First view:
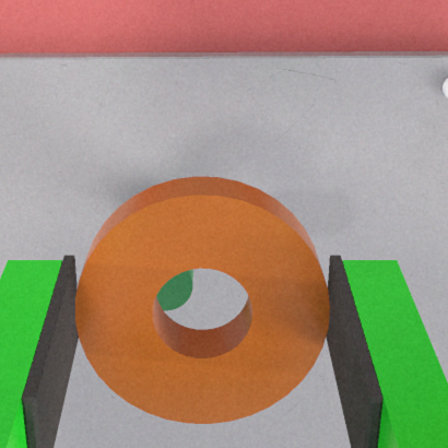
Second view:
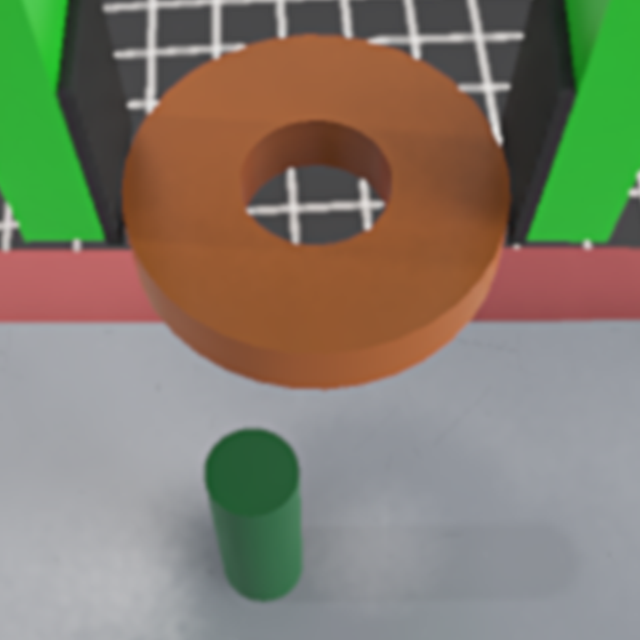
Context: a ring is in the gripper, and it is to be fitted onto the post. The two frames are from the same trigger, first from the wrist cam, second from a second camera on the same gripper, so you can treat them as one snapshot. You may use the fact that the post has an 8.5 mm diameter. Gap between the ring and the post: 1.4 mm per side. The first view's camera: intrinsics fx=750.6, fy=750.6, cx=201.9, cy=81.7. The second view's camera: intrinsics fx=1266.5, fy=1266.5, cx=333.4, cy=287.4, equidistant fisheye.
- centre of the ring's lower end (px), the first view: (202,287)
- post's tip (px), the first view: (164,285)
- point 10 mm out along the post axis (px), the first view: (161,322)
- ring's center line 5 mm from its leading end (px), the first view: (202,310)
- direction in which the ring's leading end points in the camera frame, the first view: [0.00, -0.24, 0.97]
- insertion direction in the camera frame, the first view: [0.00, -0.24, 0.97]
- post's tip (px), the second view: (251,471)
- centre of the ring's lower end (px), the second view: (316,224)
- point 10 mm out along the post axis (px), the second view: (245,424)
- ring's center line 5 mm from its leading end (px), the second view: (316,187)
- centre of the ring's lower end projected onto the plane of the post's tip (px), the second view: (316,353)
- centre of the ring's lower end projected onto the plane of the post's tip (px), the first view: (202,213)
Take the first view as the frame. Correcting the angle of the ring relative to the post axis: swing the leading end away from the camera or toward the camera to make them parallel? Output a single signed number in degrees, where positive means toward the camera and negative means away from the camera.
0
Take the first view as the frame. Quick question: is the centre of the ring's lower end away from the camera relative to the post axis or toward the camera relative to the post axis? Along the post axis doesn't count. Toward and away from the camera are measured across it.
toward
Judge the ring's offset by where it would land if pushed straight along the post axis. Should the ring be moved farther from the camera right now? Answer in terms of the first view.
Yes
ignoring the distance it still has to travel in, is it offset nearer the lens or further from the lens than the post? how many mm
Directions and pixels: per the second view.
further from the lens, 11.3 mm
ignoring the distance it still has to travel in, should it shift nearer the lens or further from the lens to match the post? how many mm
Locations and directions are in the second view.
nearer the lens, 11.3 mm
